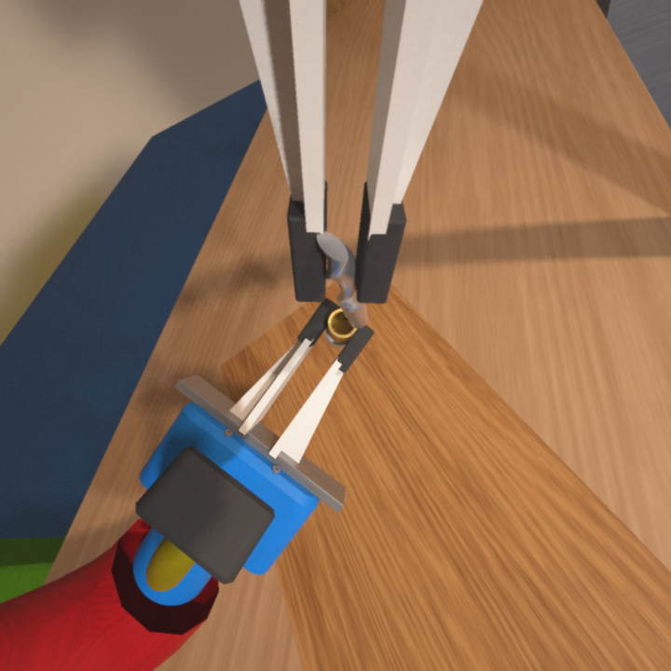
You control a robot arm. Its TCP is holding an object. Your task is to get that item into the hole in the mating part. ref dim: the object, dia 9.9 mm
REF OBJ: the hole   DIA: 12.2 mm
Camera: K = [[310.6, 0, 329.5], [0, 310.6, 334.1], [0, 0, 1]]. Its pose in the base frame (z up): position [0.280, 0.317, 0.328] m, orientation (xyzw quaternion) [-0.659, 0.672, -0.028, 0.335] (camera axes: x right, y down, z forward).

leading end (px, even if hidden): (358, 319)
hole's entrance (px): (342, 323)
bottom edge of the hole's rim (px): (342, 334)
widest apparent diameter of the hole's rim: 23 px
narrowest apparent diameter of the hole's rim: 22 px
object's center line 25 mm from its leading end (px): (354, 307)
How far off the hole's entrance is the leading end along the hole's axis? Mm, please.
Unclear from nearly end-on: roughly 0 to 17 mm. A look from the side would settle it.
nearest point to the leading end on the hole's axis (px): (343, 319)
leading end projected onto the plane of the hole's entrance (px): (356, 322)
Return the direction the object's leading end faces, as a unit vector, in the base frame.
[0.36, 0.27, -0.89]
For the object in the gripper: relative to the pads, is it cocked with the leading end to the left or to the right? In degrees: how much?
10 degrees right
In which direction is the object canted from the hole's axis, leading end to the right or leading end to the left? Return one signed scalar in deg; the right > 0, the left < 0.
10
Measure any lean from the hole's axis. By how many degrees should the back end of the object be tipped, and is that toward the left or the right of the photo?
10°, toward the right.
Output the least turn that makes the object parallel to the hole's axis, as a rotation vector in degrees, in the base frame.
[9, -1, 3]
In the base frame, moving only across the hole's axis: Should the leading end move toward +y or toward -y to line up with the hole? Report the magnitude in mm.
6 mm +y
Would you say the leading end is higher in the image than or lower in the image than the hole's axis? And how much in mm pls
0 mm
